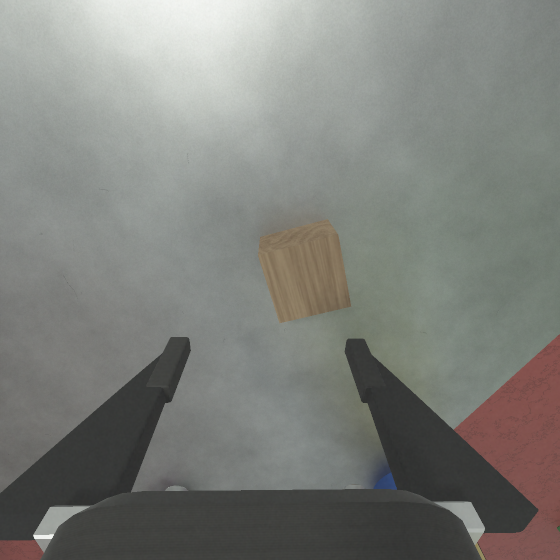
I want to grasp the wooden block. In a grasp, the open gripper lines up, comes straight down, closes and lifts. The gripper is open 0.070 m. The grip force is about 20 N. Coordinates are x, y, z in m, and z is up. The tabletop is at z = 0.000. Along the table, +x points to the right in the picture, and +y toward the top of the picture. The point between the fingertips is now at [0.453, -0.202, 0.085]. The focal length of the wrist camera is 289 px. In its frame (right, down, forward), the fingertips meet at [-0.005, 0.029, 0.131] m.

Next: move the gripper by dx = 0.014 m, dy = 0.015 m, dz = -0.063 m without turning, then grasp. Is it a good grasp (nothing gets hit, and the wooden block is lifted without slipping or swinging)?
Yes

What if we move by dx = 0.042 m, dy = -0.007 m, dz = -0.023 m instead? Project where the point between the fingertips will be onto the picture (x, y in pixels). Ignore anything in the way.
[347, 326]

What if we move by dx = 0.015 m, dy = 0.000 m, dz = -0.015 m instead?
[298, 325]

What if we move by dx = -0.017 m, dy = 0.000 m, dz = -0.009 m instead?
[233, 333]

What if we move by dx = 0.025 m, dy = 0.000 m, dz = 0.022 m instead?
[332, 380]

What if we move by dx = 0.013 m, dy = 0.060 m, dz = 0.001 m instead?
[303, 212]

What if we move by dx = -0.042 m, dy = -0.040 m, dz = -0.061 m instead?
[210, 335]

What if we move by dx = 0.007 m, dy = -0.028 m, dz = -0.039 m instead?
[281, 340]

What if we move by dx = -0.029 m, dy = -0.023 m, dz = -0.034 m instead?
[220, 339]
